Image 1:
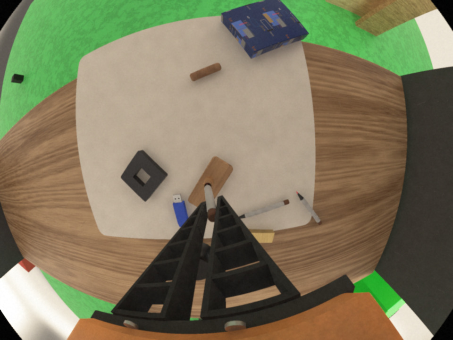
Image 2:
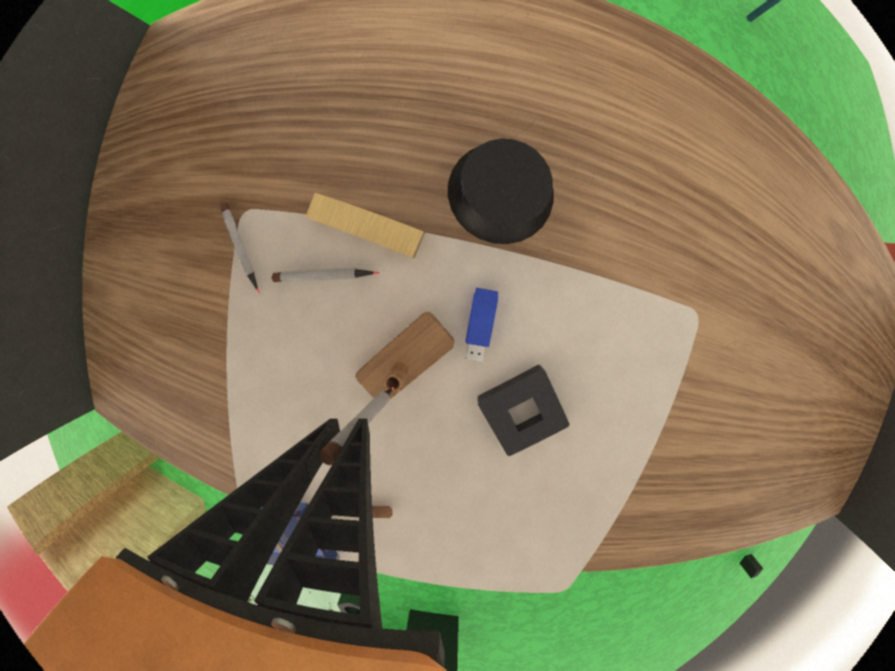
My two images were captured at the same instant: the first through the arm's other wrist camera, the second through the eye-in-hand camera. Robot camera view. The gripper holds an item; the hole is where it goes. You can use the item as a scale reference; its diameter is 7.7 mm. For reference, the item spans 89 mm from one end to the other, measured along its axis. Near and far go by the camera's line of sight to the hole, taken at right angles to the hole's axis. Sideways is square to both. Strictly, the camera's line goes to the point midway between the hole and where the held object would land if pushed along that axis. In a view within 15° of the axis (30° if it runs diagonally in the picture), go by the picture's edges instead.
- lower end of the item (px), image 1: (207, 184)
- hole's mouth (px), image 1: (207, 186)
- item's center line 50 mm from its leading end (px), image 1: (209, 198)
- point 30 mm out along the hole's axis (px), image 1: (205, 195)
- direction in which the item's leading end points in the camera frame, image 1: [-0.16, -0.17, 0.97]
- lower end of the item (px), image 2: (392, 387)
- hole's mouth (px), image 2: (392, 383)
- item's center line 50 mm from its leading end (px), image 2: (361, 420)
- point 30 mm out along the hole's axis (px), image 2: (382, 402)
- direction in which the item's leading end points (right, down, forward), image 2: [0.17, -0.19, 0.97]
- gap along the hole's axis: 0 mm
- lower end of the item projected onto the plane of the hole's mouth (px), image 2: (393, 387)
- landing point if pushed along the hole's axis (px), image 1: (207, 184)

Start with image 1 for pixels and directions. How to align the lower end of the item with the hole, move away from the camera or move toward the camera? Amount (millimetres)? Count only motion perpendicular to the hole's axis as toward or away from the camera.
away, 2 mm

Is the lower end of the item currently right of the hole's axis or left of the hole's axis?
left

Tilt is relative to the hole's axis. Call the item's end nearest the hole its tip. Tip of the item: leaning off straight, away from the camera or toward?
Away

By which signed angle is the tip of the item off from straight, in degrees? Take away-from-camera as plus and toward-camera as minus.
+3.5°

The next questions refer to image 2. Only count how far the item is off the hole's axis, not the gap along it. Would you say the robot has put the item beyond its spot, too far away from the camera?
Yes

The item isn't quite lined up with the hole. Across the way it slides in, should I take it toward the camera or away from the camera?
toward

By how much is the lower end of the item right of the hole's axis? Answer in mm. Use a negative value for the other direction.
+2

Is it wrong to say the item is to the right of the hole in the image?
No
